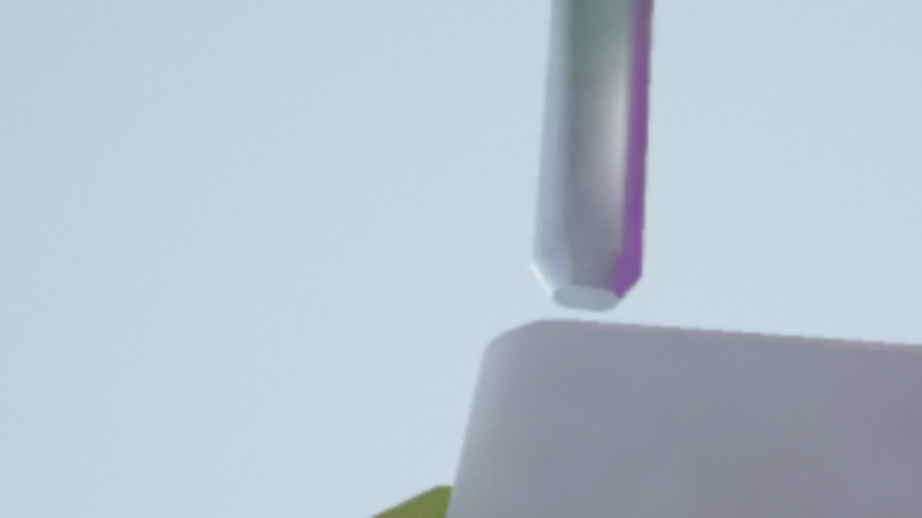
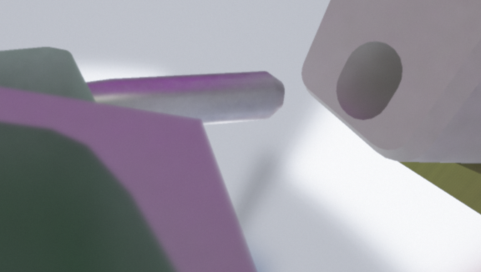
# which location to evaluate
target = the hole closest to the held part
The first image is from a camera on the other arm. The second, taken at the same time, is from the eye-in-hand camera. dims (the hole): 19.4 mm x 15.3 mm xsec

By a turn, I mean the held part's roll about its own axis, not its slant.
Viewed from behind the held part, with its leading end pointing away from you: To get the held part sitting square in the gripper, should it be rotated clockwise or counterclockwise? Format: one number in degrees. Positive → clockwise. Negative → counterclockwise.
+14
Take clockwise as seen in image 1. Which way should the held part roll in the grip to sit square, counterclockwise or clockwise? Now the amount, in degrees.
counterclockwise, 14 degrees
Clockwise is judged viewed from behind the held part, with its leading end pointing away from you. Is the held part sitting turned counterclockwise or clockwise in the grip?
counterclockwise
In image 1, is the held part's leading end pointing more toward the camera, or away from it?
toward
